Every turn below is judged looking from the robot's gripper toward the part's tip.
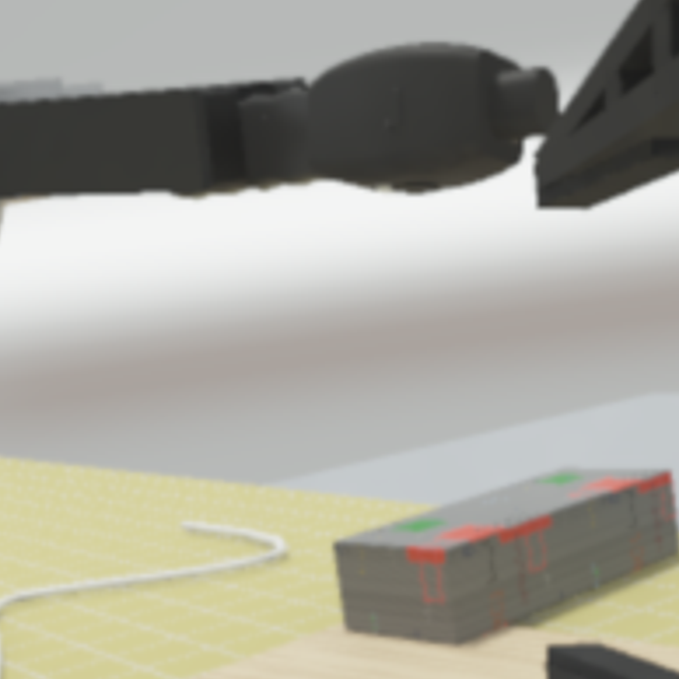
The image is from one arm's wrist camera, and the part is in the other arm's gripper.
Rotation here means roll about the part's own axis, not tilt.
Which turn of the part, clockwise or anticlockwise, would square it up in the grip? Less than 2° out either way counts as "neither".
clockwise
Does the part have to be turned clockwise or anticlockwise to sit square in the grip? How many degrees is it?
15.6° clockwise
